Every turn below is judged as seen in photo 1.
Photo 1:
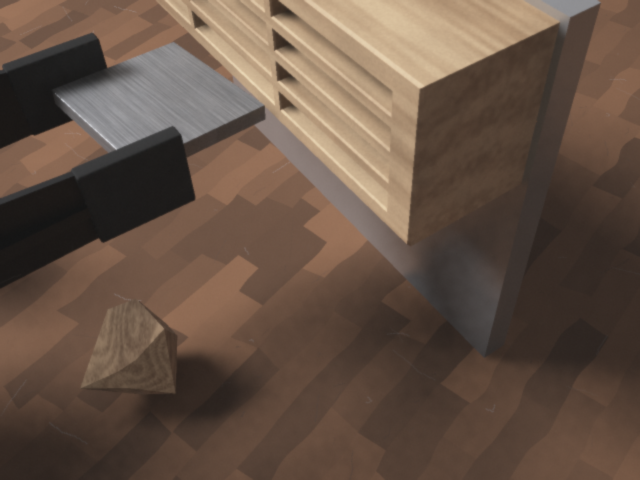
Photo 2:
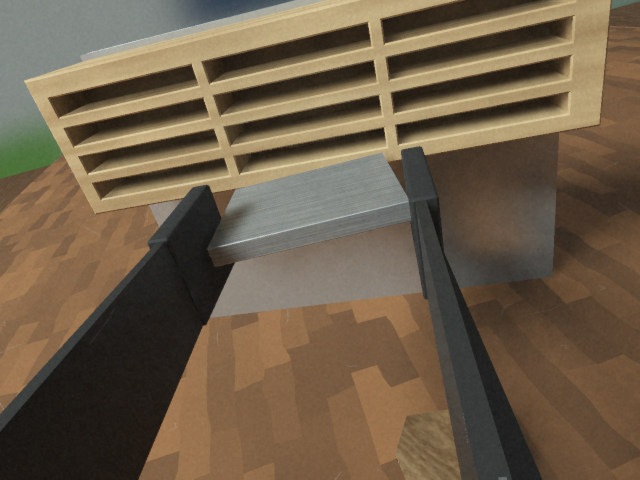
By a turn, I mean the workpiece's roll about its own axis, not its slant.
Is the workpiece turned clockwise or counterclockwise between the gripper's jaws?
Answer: counterclockwise
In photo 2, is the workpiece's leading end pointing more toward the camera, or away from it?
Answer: away
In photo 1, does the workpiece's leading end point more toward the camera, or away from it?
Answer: away
